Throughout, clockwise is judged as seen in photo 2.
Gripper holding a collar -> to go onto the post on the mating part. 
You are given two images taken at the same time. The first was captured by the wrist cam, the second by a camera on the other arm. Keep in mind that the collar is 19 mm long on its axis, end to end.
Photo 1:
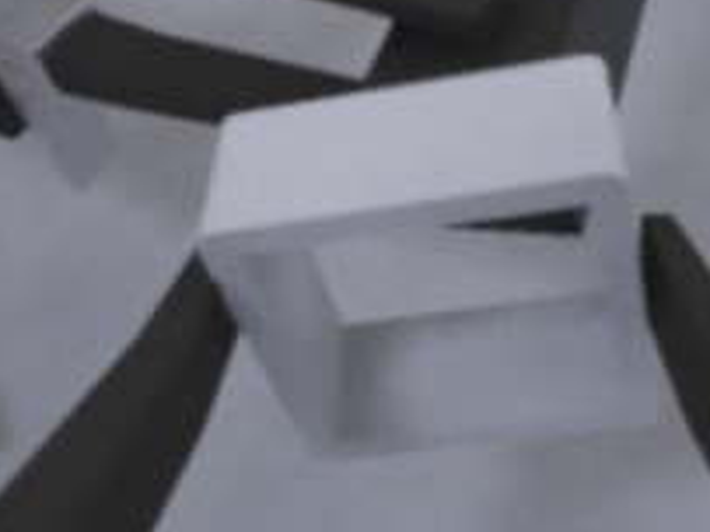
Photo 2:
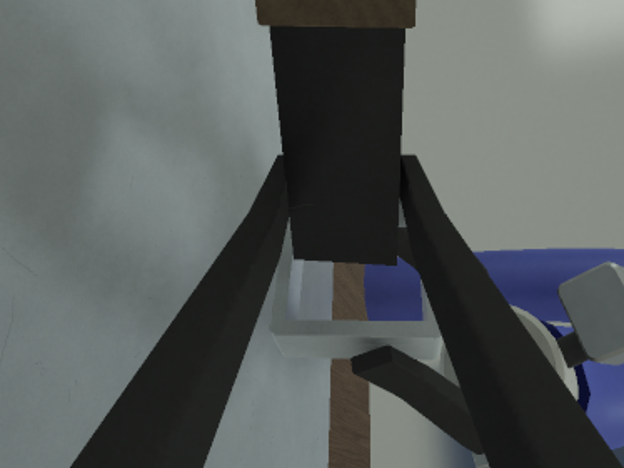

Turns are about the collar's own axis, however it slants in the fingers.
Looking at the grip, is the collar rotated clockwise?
yes

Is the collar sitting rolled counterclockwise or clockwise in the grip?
clockwise
